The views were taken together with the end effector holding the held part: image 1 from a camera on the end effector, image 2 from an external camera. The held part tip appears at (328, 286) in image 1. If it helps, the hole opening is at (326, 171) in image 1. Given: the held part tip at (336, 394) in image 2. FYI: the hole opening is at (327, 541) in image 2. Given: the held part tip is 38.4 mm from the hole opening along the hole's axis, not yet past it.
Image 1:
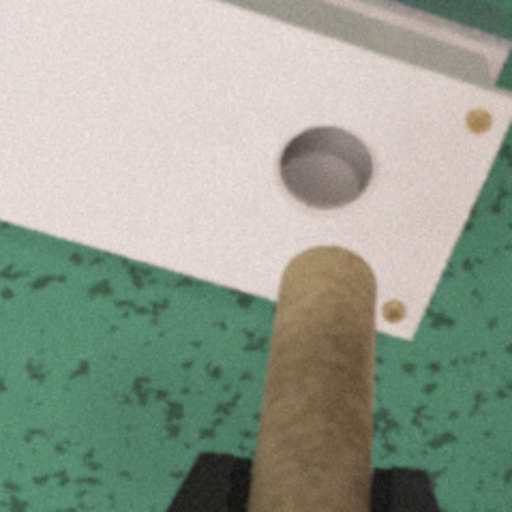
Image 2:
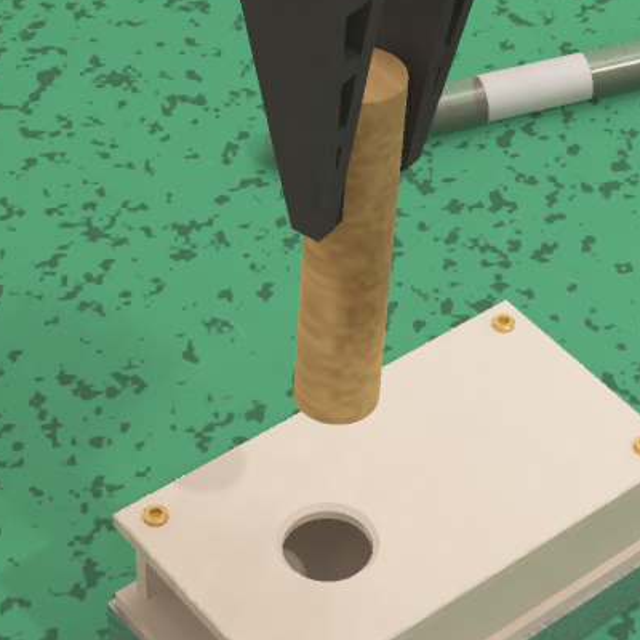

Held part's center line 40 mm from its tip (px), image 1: (313, 459)
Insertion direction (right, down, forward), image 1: [-0.01, -0.51, 0.86]
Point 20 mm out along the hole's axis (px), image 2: (331, 464)
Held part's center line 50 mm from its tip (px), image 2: (354, 162)
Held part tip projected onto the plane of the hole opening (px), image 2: (328, 546)
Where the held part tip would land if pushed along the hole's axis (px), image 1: (330, 168)

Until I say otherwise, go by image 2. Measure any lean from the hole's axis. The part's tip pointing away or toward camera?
toward

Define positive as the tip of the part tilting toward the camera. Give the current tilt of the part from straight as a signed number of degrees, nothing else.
2

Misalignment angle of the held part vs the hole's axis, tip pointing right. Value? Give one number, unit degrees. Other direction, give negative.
-1

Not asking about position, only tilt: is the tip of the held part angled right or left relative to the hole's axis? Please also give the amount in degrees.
Left, 1°
